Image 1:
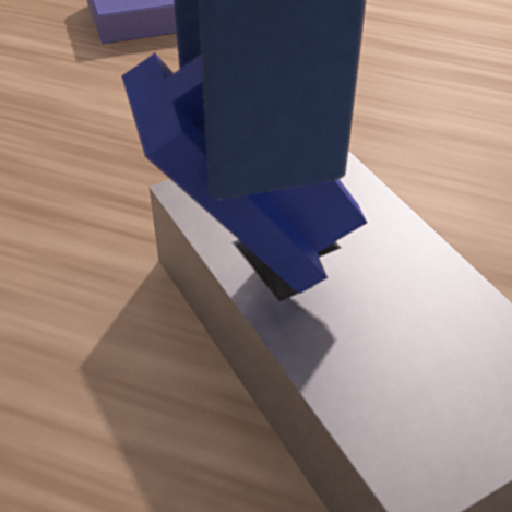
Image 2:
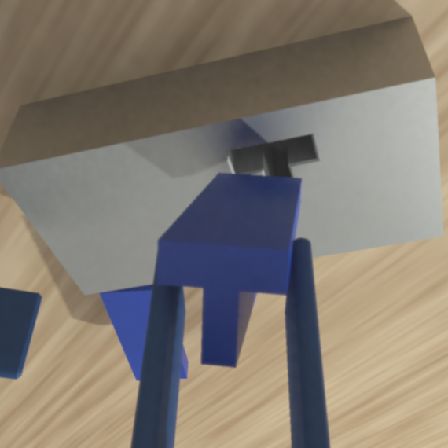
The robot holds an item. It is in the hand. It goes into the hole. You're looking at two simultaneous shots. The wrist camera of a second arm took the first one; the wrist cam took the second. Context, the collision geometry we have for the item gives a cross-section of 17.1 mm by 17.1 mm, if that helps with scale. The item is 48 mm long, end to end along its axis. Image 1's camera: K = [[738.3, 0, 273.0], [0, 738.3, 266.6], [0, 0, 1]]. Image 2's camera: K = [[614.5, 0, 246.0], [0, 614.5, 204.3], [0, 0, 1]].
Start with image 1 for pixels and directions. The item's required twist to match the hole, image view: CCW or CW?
CCW
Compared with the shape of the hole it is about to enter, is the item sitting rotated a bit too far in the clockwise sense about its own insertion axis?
Yes
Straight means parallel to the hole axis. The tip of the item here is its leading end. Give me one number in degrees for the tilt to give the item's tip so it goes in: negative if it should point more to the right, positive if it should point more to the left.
+26°
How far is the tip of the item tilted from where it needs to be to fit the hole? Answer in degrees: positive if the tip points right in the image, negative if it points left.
+26°
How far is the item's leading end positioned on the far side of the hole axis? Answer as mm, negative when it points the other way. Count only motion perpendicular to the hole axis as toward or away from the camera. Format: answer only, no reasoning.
-2
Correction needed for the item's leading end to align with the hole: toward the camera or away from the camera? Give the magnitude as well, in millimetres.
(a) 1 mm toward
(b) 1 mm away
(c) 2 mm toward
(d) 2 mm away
d
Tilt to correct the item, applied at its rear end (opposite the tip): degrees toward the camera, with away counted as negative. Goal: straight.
-20°
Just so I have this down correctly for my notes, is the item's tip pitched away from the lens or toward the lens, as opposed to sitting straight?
Away
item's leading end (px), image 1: (323, 236)
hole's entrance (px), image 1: (294, 254)
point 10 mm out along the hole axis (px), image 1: (296, 217)
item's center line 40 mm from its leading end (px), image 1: (214, 116)
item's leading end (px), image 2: (258, 215)
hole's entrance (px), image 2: (277, 175)
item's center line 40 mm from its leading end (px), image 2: (229, 284)
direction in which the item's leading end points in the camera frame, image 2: [0.12, -0.23, 0.97]
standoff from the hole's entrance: 8 mm
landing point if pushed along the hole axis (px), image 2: (257, 189)
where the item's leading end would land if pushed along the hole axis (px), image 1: (321, 265)
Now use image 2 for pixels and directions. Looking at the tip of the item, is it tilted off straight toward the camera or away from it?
Away
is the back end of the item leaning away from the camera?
no
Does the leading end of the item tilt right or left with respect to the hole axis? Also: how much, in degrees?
right, 5°
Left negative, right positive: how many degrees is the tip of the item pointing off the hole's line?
5°
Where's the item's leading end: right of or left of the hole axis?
left
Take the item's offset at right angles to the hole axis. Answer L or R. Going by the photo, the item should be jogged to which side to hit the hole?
R
